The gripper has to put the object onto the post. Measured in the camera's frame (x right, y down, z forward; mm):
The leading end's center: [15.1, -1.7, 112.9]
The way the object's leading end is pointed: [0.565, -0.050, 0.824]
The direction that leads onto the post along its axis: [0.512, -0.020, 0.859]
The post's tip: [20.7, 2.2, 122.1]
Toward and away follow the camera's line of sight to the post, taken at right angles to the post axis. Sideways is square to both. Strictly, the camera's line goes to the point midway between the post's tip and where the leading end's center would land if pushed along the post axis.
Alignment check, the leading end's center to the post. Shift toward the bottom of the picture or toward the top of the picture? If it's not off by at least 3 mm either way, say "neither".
Down
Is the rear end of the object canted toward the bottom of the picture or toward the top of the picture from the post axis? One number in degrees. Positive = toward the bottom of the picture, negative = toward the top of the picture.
2
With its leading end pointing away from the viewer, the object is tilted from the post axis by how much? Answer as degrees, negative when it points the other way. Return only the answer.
-4
